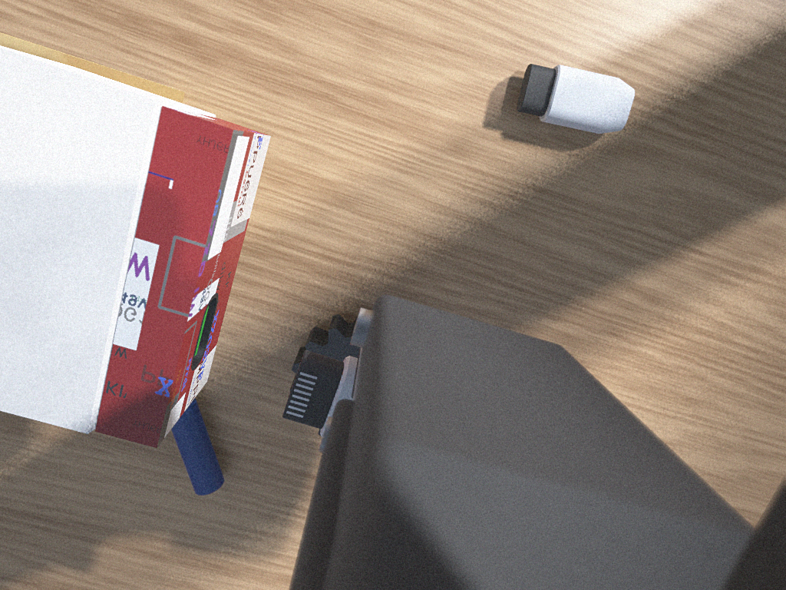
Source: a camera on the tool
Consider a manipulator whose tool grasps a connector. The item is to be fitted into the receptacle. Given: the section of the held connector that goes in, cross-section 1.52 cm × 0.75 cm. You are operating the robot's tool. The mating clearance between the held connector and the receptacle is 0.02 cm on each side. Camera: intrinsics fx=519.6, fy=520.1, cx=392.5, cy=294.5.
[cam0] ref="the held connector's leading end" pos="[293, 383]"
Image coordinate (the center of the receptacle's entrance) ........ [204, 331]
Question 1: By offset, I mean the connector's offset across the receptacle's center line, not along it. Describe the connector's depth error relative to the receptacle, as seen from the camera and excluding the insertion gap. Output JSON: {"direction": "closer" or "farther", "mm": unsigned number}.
{"direction": "closer", "mm": 4.1}
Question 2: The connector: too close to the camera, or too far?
Too close
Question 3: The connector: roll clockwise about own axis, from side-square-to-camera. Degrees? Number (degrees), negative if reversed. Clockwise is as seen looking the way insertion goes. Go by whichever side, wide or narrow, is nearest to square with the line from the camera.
-27
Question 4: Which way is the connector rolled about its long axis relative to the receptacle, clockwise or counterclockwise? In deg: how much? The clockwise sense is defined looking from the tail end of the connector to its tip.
counterclockwise, 1 degree
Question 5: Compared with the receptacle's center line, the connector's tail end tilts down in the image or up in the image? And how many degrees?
down, 1 degree
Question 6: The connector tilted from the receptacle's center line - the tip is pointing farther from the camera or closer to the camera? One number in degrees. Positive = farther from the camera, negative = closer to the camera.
-2
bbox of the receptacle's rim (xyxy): [193, 297, 216, 365]
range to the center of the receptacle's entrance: 11.9 cm
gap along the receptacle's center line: 21.3 mm
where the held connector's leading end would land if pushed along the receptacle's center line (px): [192, 354]
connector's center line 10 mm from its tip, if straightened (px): [339, 396]
